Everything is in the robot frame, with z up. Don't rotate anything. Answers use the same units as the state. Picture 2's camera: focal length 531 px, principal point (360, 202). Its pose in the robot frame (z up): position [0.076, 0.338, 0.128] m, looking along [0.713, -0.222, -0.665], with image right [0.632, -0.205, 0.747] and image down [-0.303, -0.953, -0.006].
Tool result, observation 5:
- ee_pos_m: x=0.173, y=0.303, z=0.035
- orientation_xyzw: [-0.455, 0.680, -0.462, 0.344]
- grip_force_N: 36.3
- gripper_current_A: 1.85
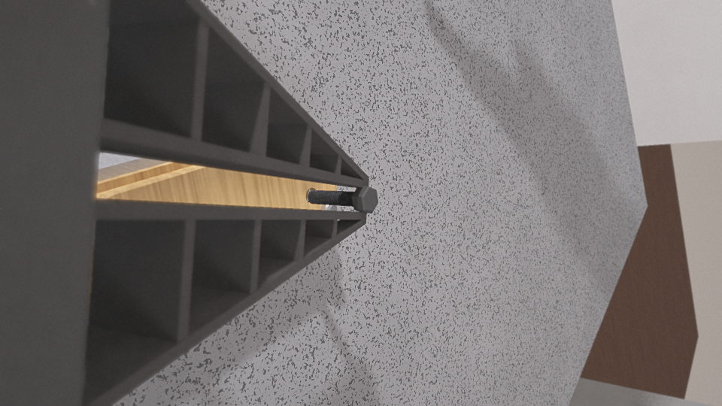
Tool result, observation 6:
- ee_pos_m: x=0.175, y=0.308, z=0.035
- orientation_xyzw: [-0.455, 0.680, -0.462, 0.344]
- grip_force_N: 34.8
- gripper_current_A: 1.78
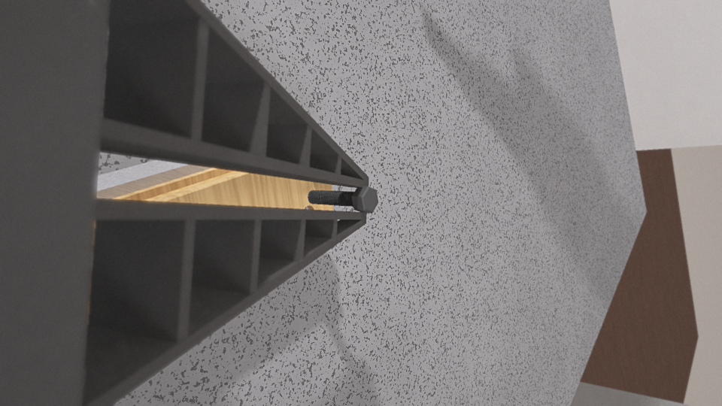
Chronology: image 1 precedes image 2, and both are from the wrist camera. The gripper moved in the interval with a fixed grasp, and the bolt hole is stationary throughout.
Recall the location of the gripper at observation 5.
x=0.173, y=0.303, z=0.035
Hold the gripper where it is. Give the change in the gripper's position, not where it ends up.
x=0.000, y=0.000, z=0.000
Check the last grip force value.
34.8 N
